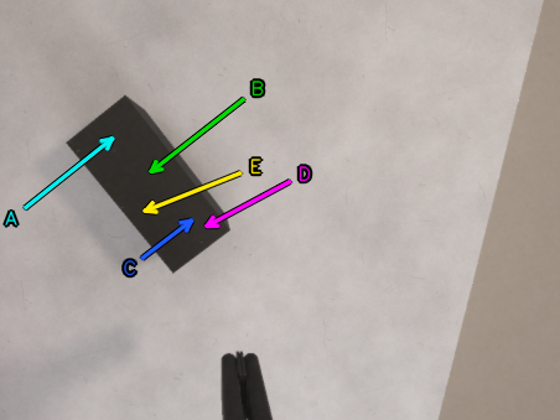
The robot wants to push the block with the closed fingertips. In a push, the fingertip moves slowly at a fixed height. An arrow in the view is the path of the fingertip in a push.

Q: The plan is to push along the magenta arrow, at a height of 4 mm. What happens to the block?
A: It slides, and turns clockwise by about 25° (seen from above).
